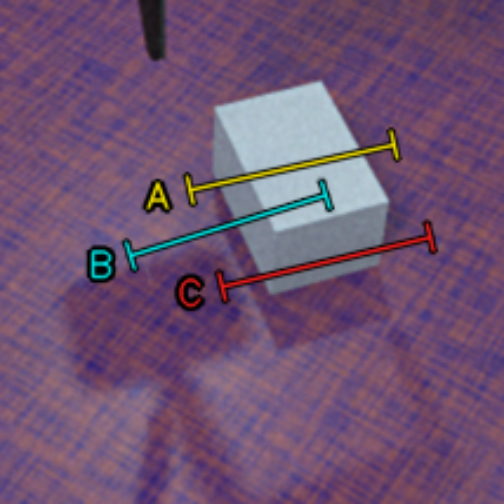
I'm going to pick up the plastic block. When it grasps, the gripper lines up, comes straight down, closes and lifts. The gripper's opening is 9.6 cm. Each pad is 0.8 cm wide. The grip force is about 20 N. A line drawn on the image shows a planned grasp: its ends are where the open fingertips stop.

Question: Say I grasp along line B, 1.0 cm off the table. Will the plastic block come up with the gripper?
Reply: No.
